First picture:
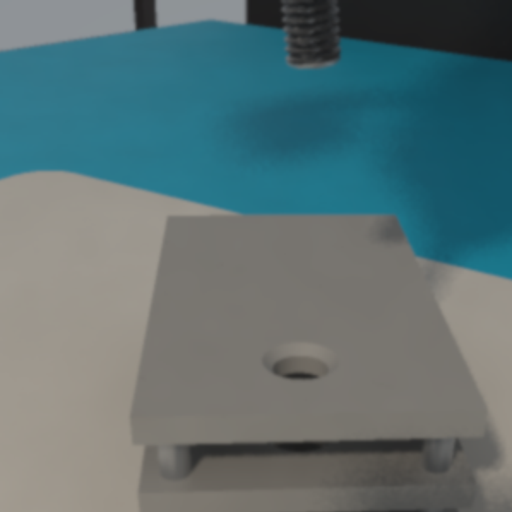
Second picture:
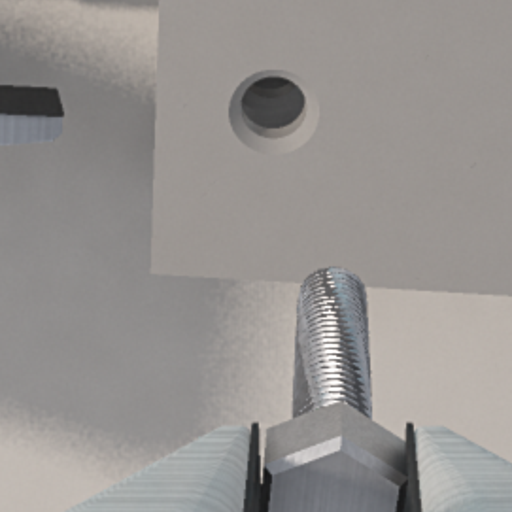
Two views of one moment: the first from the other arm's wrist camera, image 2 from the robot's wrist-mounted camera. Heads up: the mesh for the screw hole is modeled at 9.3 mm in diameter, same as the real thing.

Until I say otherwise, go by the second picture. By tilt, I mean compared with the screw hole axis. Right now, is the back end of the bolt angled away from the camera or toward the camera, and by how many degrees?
Toward the camera, 7 degrees

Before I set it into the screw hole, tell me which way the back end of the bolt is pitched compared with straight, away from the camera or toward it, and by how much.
Toward the camera by 7°

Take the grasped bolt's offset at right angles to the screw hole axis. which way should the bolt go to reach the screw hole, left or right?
left

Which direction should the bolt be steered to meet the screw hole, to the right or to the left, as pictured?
It should be steered to the left.

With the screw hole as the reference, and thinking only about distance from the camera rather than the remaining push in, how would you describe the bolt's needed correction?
Closer to the camera

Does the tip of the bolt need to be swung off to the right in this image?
No.
